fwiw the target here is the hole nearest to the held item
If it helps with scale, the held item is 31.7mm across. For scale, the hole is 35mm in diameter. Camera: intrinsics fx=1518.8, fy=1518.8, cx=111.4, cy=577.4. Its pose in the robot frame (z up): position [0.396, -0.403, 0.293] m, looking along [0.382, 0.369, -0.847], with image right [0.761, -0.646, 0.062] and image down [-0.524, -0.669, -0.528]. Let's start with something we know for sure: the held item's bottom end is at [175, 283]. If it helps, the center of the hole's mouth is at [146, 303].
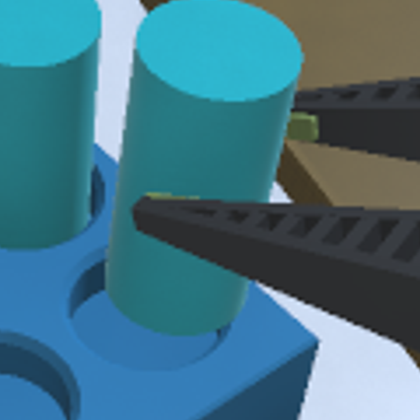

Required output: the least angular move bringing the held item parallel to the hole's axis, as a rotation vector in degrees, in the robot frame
[1, -4, 0]
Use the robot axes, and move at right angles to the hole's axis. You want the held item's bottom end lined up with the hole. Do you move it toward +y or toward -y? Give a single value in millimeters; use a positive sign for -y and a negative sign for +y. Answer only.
-3
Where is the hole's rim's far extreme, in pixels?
[154, 247]
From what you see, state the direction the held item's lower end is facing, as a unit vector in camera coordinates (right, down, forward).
[-0.10, 0.57, 0.81]
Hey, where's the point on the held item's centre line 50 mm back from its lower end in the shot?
[210, 95]
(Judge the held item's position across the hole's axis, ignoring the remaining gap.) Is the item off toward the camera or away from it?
away
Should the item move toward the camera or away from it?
toward
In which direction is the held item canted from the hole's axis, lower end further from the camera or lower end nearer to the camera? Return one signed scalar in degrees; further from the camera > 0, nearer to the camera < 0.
-4
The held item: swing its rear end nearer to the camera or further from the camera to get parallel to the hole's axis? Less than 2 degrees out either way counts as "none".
nearer
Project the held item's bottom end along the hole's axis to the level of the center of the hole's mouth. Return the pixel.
[173, 300]
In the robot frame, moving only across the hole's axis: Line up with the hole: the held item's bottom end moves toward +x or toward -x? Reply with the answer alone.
-x
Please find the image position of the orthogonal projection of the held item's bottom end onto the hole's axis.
[148, 287]
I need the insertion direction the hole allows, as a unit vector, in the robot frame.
[0.00, 0.00, -1.00]
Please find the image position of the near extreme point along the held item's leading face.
[169, 334]
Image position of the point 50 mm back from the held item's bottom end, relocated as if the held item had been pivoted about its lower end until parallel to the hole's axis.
[200, 104]
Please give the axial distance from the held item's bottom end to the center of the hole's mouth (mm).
5 mm
